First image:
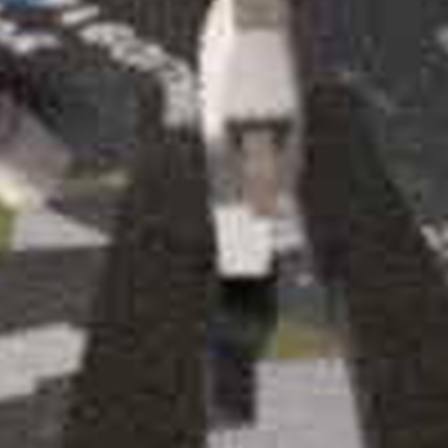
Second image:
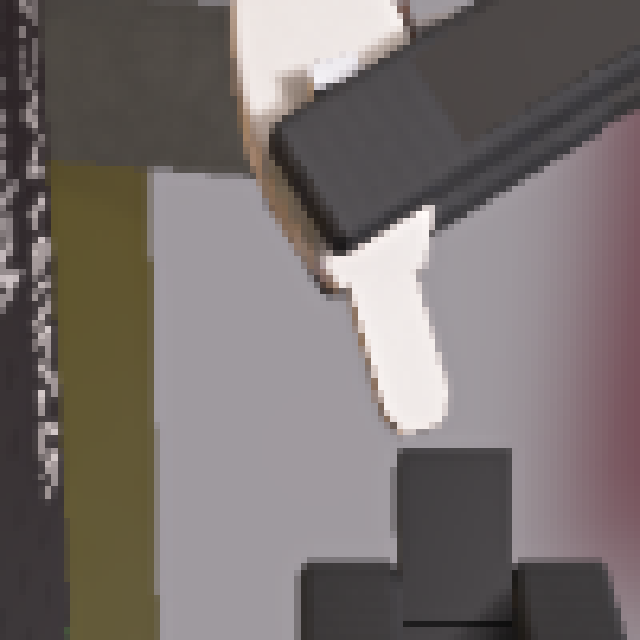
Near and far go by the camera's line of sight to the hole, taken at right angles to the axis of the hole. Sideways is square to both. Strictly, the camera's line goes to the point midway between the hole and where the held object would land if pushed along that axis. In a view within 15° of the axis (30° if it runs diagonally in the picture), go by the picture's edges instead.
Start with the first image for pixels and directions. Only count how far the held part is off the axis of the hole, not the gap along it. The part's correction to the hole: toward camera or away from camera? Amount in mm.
Toward camera, 1.9 mm.

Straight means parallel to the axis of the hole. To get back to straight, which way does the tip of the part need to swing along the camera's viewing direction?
Away from the camera

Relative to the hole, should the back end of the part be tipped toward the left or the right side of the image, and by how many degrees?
Toward the right side, 10.8 degrees

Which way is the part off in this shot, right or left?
It's off to the left.

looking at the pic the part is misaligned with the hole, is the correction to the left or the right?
to the right
